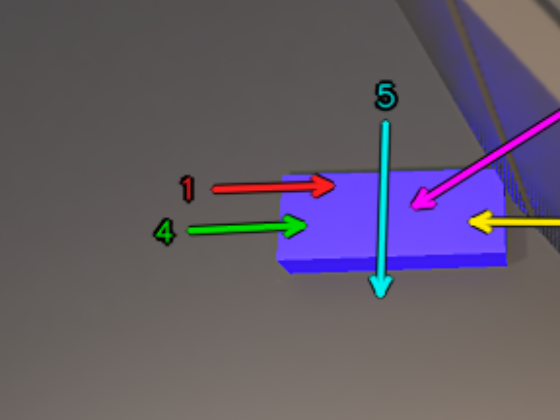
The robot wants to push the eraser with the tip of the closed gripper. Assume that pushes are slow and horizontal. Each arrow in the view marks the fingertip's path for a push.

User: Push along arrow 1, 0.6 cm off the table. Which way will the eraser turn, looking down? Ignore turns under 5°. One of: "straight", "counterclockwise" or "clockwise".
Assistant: clockwise
